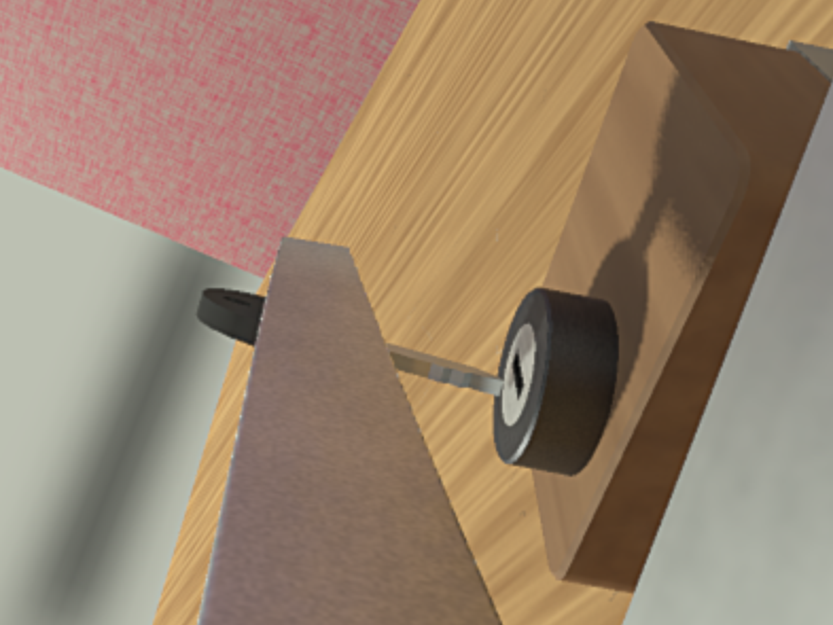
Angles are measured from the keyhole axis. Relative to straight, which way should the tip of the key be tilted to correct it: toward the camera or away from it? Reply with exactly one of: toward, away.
toward

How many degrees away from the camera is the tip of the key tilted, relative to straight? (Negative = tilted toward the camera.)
3°

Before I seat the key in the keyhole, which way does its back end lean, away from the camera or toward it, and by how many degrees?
Toward the camera, by 3 degrees.

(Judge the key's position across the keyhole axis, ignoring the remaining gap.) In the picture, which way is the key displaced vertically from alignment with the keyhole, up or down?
Down

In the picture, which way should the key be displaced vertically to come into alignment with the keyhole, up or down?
Up

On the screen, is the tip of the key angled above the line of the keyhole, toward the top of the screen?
No

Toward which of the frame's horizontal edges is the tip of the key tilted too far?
Toward the bottom edge

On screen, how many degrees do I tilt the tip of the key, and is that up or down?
5°, up

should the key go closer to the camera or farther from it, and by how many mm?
closer to the camera, 4.0 mm

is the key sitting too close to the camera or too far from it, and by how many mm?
too far from the camera, 4.0 mm
